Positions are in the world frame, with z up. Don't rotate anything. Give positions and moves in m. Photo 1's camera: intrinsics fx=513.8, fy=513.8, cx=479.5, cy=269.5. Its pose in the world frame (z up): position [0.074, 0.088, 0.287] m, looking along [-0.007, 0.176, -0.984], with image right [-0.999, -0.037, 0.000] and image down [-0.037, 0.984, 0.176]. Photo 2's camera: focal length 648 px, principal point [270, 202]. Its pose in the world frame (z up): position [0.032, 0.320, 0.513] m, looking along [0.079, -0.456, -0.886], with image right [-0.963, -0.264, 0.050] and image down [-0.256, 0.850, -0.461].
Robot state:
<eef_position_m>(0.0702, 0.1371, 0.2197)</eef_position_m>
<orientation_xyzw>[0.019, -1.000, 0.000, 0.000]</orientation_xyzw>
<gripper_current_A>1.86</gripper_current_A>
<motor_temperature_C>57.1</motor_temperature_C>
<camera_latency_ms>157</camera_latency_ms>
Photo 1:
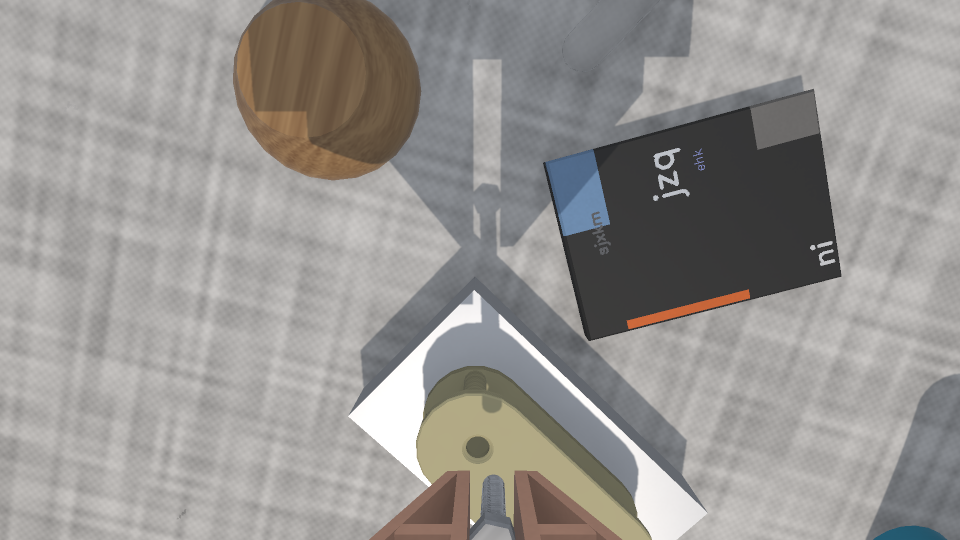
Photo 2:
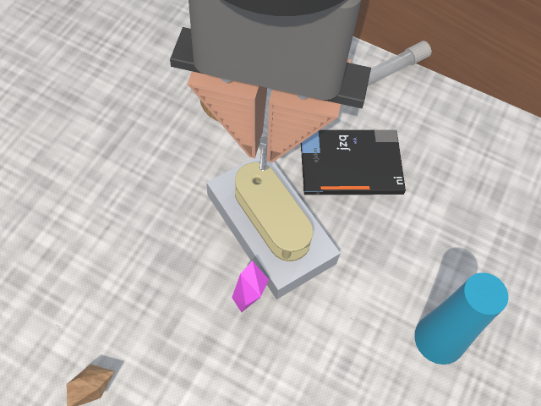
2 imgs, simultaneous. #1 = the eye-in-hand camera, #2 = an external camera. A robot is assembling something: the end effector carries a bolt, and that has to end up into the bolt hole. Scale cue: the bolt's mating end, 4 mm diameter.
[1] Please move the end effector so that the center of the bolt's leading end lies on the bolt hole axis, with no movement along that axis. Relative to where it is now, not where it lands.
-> (0.0028, 0.0007, 0.0000)
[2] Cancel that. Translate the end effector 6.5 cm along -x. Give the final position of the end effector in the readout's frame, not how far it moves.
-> (0.0052, 0.1371, 0.2197)
